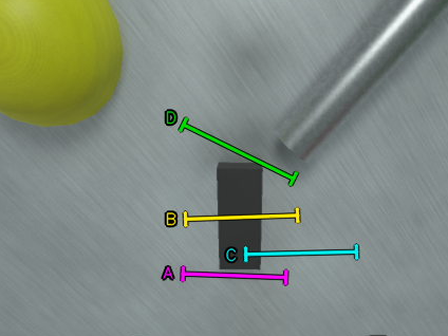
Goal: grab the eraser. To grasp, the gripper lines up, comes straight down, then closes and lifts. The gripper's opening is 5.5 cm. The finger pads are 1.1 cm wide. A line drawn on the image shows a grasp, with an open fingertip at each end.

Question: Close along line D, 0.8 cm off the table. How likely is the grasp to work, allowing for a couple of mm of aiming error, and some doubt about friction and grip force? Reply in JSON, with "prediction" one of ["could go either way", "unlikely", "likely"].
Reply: {"prediction": "unlikely"}
